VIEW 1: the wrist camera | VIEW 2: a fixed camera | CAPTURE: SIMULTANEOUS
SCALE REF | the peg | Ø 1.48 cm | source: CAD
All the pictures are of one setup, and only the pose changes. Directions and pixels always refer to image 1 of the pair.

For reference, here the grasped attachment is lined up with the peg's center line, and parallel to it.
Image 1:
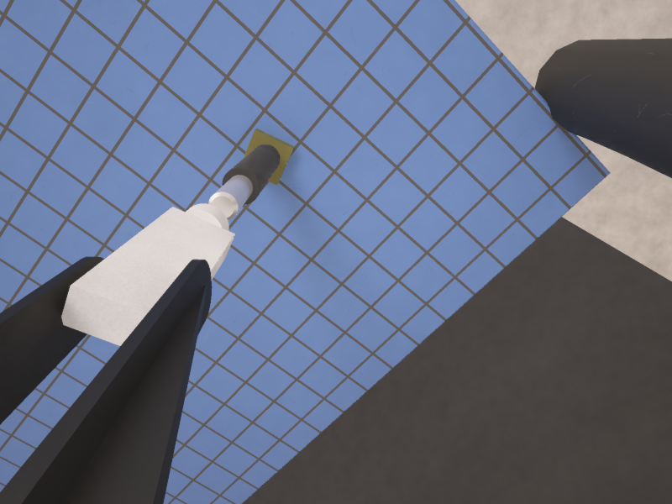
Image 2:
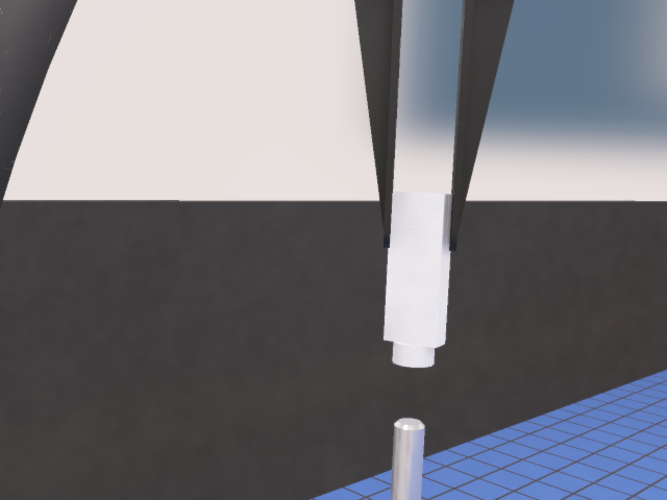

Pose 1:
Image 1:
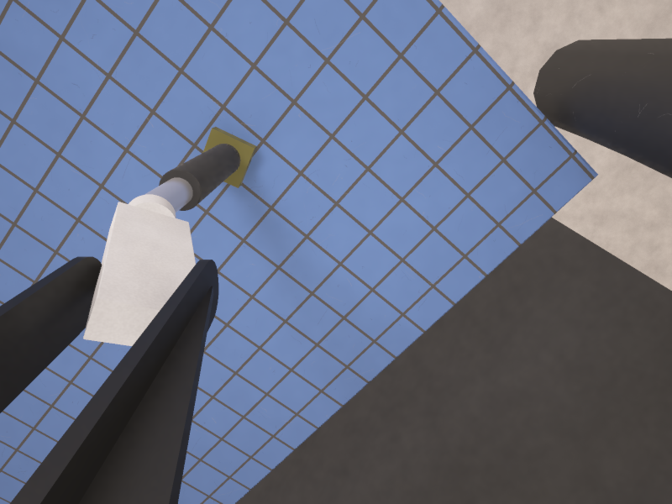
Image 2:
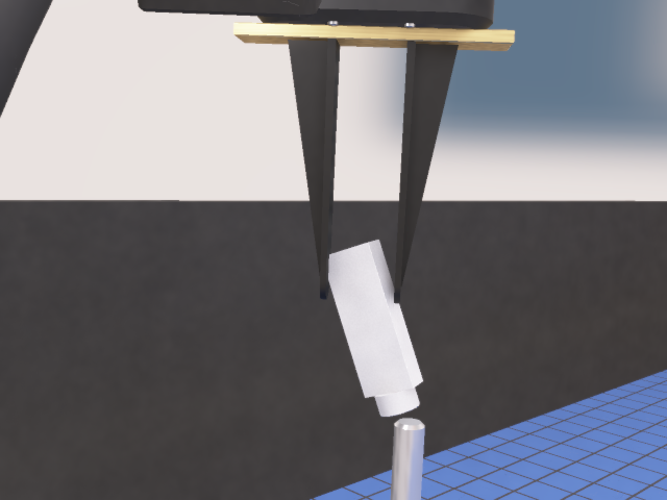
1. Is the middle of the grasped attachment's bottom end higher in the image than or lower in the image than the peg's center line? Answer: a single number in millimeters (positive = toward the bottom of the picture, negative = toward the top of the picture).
-1
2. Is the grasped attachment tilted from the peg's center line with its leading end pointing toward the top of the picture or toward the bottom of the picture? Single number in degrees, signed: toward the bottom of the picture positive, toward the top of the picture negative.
-5.3
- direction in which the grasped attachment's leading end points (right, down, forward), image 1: [-0.35, -0.43, 0.83]
